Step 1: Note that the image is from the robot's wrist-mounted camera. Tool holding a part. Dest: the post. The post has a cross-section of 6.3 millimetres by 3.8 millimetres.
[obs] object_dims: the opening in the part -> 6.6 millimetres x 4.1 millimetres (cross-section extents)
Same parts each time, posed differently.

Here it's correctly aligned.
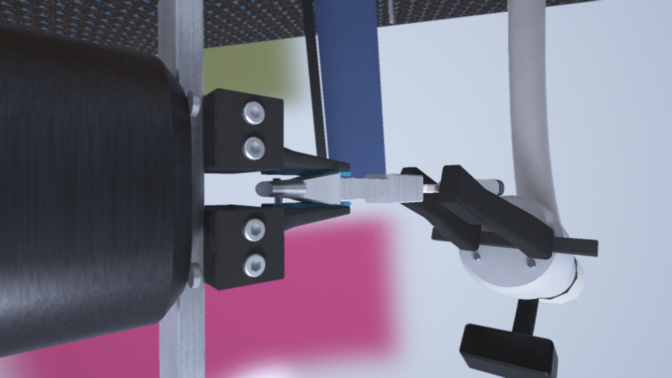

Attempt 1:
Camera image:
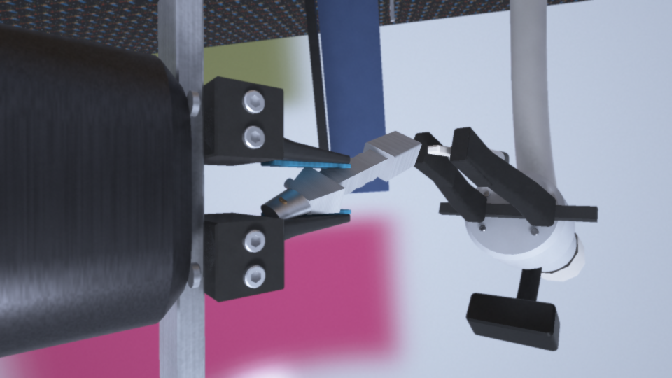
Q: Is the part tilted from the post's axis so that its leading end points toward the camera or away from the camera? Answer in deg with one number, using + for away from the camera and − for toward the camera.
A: 5

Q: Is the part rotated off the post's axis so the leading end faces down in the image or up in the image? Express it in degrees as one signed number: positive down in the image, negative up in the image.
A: -18

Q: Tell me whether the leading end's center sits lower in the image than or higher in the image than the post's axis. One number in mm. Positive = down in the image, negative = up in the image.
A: 1

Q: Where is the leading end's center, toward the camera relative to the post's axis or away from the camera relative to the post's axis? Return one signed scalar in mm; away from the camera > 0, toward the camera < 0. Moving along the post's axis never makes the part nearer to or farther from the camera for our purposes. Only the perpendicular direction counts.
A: -2

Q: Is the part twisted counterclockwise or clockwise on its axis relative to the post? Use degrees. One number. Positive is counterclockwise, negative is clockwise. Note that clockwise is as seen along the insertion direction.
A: -30

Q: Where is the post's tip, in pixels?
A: (432, 149)

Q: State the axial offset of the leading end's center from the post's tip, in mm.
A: 27 mm

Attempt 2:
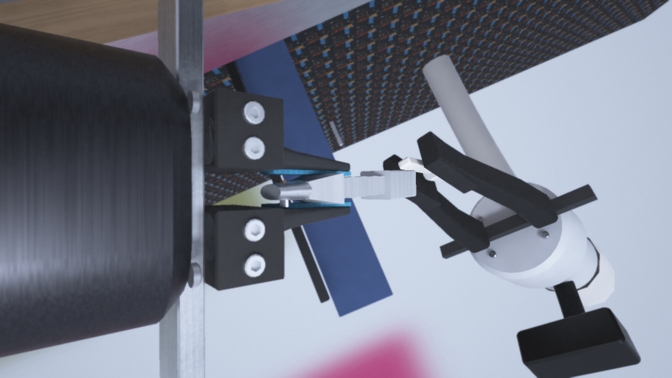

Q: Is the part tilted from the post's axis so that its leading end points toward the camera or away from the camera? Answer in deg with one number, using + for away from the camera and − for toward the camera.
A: 4

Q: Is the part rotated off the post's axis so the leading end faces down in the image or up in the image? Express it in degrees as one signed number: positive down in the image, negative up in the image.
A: -5

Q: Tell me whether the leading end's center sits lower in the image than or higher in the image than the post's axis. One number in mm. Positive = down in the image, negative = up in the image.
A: 9

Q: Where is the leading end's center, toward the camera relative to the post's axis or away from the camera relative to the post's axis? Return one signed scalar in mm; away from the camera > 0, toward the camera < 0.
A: -7

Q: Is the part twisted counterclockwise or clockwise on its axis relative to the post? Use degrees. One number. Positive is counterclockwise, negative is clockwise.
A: -27

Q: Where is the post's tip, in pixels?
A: (403, 162)

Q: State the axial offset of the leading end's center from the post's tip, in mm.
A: 10 mm

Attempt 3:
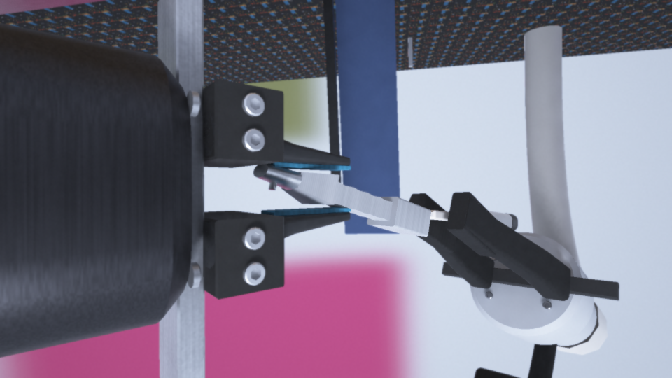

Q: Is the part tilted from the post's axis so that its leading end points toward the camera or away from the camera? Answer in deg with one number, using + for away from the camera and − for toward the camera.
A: -4

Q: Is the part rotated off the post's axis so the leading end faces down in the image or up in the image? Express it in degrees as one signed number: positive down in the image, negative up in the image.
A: 9

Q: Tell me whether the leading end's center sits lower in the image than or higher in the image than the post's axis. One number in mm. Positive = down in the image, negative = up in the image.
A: 4

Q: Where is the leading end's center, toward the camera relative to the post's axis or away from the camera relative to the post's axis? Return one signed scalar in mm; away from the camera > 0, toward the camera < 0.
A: -1

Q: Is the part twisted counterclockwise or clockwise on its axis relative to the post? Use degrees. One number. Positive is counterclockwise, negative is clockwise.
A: -2

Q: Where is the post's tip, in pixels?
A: (427, 214)

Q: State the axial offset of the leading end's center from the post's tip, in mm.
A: 10 mm

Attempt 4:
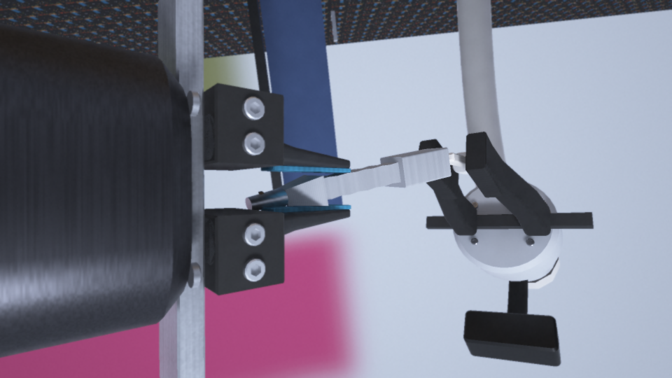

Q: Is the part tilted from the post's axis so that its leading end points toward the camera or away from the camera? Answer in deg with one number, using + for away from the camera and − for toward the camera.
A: -25

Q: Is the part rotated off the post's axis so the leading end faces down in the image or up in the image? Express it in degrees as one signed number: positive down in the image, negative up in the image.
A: -19

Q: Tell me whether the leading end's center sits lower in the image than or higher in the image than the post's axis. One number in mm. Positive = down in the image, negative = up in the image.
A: 3

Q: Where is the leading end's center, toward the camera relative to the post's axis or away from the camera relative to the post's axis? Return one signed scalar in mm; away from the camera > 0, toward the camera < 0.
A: -2

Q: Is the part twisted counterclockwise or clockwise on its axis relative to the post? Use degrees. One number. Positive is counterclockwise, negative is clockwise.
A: -4

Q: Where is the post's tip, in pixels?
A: (446, 157)

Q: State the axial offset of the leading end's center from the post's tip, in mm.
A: 15 mm

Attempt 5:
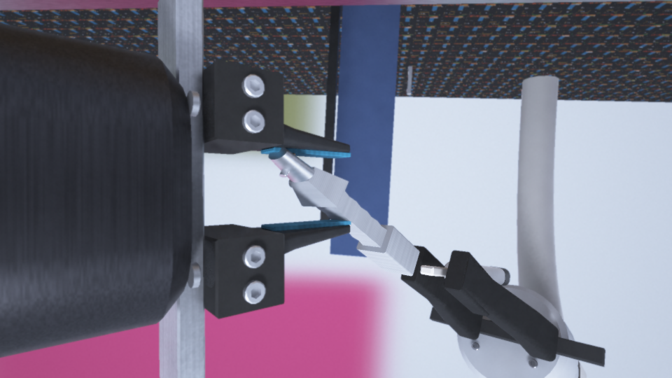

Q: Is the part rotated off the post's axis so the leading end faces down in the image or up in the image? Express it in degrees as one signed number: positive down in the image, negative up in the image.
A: 20

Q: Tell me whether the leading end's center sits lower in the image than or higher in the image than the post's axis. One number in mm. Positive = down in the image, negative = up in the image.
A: -3

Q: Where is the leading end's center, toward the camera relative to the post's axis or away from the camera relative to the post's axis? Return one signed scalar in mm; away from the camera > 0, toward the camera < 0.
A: 3

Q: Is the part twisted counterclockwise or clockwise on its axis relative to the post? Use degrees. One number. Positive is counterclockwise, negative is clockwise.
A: 0

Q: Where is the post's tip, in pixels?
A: (426, 270)

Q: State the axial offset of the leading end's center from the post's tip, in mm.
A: 15 mm

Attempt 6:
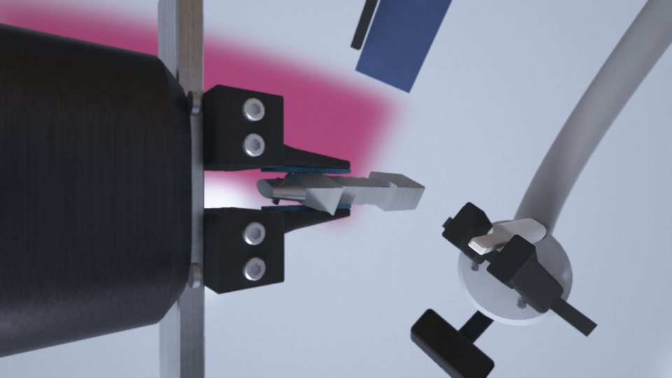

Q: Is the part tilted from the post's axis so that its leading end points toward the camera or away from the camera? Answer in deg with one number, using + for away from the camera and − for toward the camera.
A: 0

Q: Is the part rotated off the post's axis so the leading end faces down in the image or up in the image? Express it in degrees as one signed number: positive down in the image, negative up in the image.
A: 0

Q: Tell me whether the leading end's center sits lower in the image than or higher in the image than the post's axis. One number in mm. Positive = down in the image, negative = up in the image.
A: -24

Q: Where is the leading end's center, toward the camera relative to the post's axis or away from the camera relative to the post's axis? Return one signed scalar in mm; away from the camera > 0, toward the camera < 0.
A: 25

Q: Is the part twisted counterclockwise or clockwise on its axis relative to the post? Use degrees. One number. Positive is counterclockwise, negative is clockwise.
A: 7

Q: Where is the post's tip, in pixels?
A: (476, 246)

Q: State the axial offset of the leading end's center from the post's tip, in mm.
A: 1 mm

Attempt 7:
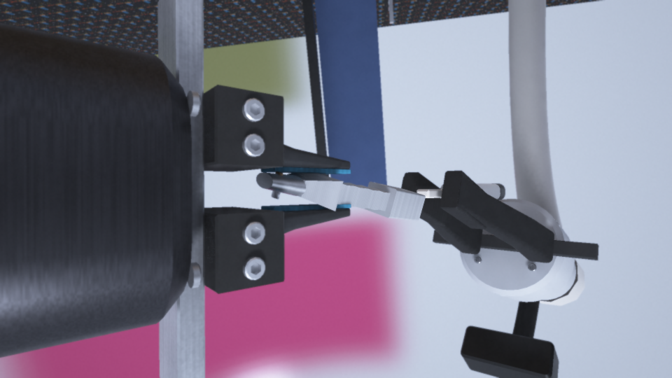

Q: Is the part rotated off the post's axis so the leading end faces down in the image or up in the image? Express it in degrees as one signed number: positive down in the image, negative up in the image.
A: 7

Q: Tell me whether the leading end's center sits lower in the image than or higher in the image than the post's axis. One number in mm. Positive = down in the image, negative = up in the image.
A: 4

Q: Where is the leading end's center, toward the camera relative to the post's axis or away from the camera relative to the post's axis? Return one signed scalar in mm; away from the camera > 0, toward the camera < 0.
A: 0

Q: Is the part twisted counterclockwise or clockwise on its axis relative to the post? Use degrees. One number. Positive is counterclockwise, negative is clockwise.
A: -14

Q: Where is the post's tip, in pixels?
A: (421, 193)

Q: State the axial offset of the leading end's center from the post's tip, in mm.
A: 11 mm
